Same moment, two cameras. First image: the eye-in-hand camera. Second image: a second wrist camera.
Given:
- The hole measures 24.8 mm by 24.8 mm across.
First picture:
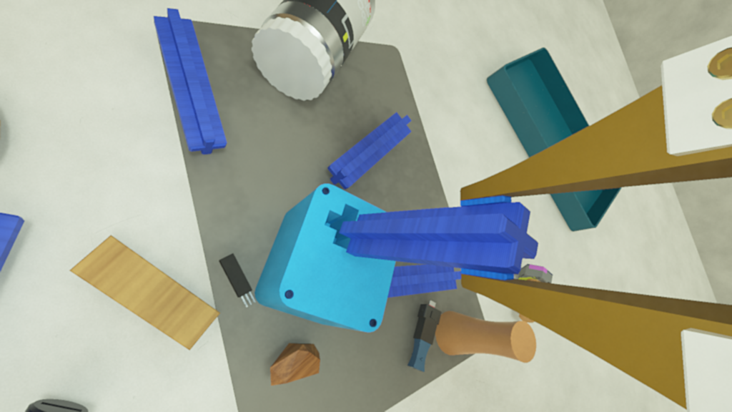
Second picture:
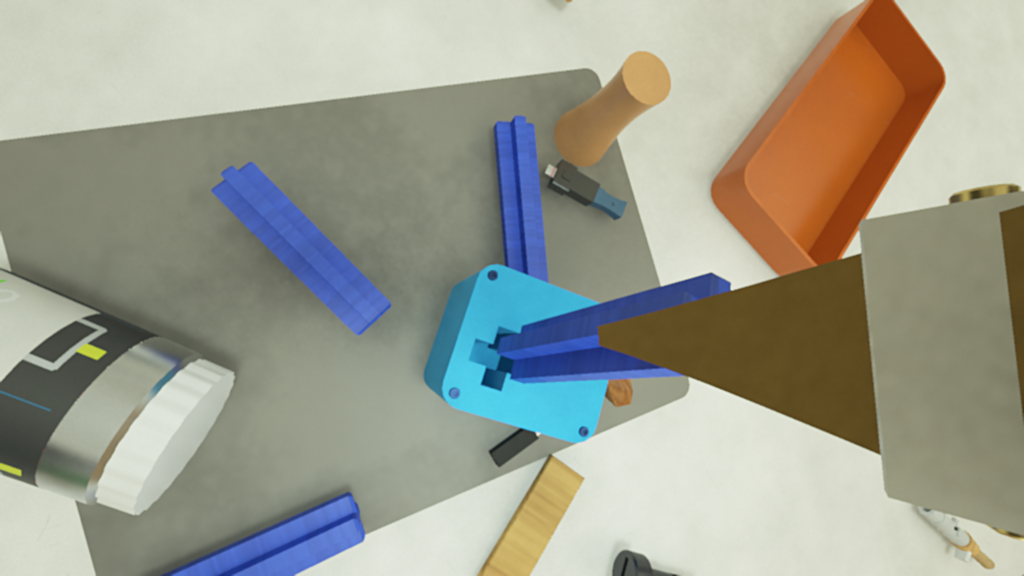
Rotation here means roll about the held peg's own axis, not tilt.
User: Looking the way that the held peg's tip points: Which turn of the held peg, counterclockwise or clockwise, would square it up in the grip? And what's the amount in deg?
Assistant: Counterclockwise, 22°

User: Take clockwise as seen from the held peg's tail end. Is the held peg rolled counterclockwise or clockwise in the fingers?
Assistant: Clockwise

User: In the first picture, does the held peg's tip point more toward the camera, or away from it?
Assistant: Away

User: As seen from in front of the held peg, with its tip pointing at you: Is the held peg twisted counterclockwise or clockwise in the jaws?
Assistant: Counterclockwise
